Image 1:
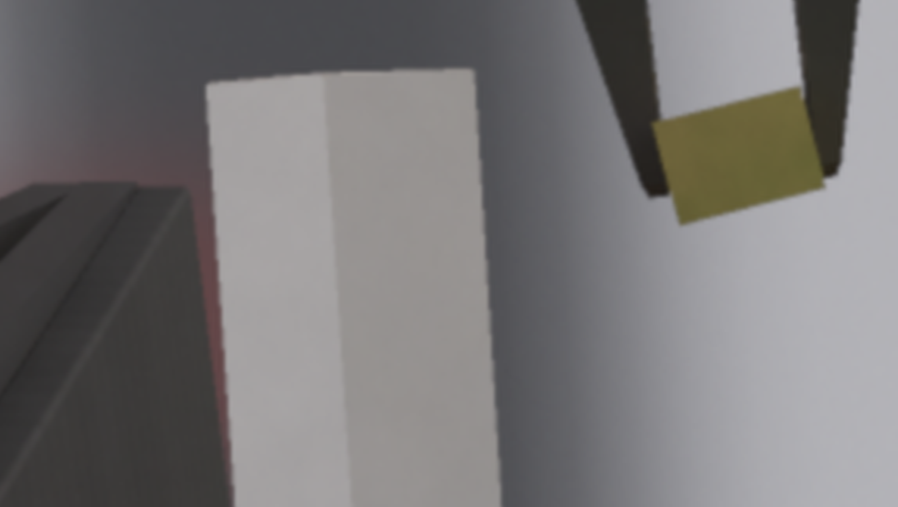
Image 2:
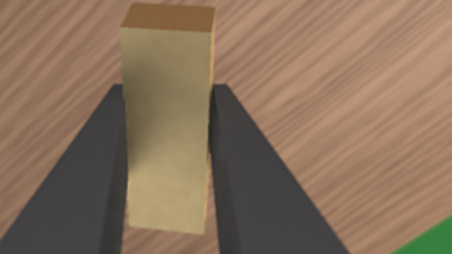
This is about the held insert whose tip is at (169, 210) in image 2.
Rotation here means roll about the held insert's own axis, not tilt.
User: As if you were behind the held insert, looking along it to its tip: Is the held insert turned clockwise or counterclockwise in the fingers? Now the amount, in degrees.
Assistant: Clockwise, 8°
